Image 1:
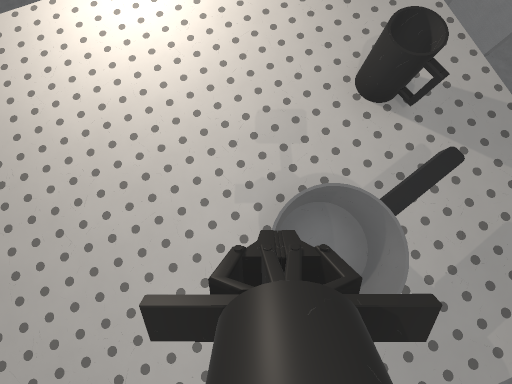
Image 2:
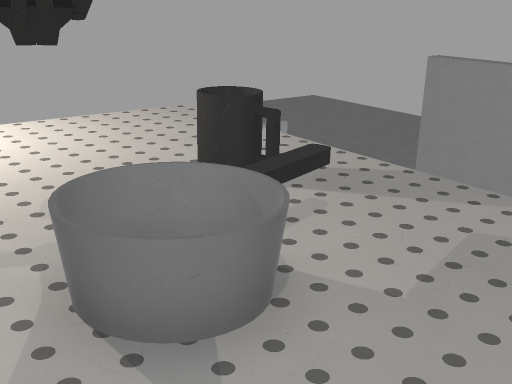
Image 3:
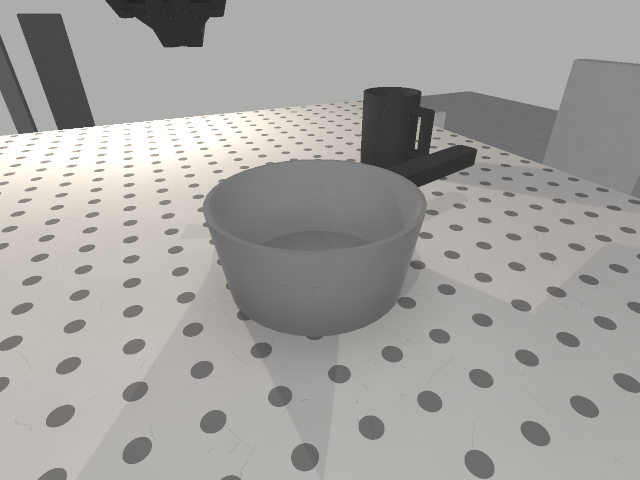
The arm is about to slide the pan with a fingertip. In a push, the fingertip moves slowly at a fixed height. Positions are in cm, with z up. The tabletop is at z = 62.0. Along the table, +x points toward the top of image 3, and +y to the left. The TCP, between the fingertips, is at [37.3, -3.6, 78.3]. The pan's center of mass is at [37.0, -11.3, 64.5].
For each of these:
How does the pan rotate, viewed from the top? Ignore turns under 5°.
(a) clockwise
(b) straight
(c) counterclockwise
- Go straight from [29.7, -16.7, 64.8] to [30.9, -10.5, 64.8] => a
